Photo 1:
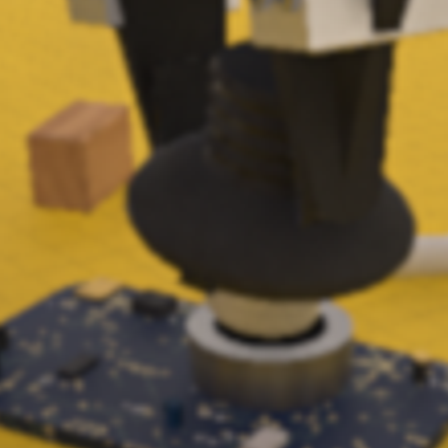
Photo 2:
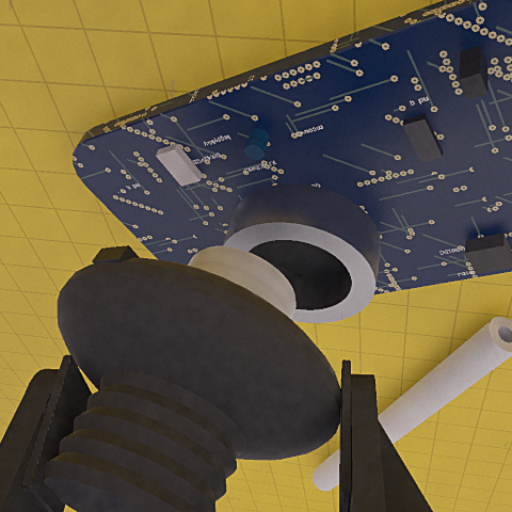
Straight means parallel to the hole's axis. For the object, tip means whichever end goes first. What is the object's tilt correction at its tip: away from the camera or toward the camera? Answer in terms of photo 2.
The tip needs 2.9° away from the camera.
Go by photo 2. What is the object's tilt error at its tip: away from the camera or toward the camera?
The tip is off by 2.9° toward the camera.
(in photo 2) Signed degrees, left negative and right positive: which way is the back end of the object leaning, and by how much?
-9.6°
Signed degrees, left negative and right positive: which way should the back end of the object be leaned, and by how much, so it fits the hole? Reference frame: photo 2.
+9.6°
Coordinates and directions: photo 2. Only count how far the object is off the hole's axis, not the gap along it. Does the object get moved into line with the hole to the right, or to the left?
right
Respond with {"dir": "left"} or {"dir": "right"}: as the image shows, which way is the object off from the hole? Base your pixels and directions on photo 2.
{"dir": "left"}
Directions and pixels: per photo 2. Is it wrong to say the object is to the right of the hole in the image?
Yes
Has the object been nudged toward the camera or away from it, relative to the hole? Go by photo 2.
Toward it
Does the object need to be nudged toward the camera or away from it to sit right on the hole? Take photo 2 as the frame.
Away from it
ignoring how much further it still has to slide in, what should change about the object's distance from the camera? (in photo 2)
make it farther
